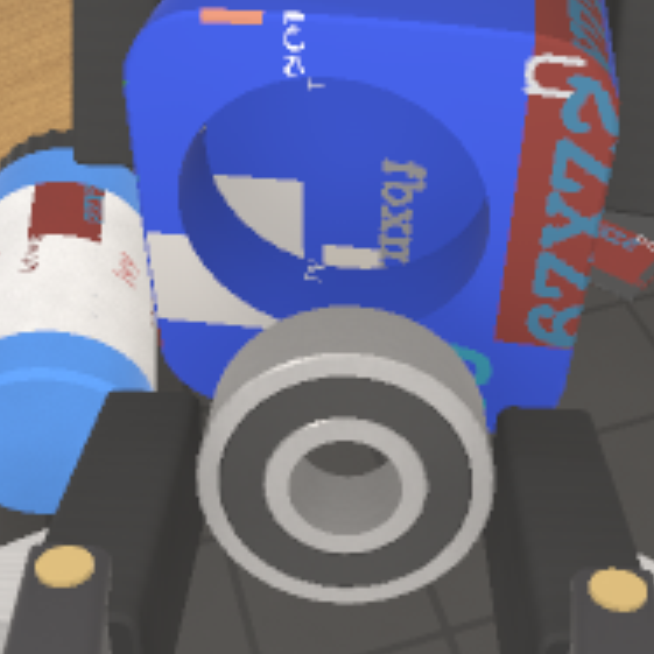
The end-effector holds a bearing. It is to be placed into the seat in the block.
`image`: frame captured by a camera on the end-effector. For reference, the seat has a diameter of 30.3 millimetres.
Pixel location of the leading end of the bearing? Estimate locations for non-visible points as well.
(347, 432)
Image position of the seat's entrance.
(331, 216)
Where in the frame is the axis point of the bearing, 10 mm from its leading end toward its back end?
(345, 483)
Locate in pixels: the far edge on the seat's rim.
(309, 329)
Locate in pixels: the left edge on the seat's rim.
(178, 185)
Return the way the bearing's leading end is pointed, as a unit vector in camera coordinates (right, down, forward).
[0.02, -0.54, 0.84]
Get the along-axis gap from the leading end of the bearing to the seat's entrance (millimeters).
5.0
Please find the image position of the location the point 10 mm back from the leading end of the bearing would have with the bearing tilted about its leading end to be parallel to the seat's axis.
(334, 504)
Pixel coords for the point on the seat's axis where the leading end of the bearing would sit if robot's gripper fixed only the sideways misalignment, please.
(322, 247)
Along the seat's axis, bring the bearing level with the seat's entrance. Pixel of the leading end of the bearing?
(353, 400)
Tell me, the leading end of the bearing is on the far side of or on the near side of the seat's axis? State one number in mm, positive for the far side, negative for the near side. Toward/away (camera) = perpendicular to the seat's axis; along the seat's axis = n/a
24.3
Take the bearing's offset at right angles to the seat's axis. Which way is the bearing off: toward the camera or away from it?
Away from the camera, 24.3 mm.
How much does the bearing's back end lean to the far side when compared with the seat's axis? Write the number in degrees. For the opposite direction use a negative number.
-17.7
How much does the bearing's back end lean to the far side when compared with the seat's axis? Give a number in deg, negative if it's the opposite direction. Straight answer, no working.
-17.7
